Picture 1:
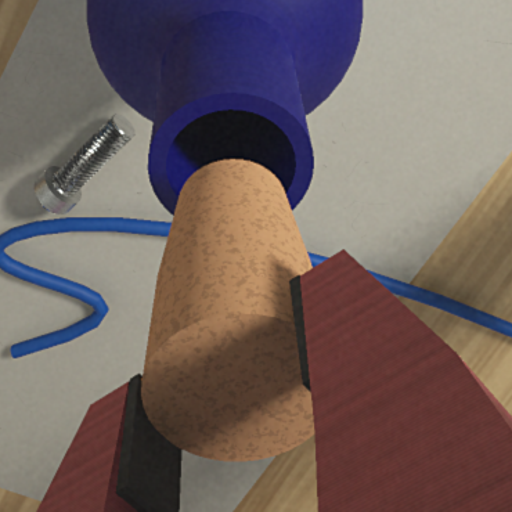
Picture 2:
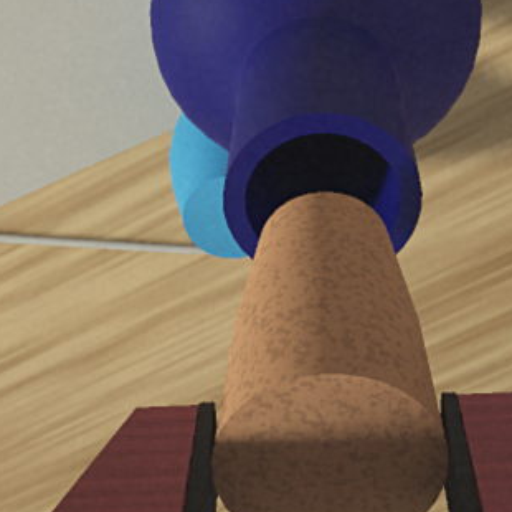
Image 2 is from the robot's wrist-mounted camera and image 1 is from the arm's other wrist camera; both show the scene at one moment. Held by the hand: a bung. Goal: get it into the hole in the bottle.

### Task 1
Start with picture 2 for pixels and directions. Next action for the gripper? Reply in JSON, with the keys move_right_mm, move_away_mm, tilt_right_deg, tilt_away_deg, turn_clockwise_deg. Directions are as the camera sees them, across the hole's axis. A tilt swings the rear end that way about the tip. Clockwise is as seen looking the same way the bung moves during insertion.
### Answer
{"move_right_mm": 0.0, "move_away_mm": 0.0, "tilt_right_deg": 0, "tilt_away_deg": 0, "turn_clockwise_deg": 0}
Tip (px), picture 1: (232, 205)
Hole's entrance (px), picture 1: (231, 166)
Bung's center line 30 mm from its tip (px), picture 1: (238, 359)
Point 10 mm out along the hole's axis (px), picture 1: (232, 202)
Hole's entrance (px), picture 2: (322, 201)
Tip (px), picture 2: (324, 248)
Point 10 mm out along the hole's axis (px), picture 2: (324, 243)
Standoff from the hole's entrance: 1.1 cm
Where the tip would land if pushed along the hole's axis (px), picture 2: (323, 201)
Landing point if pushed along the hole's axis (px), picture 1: (230, 166)
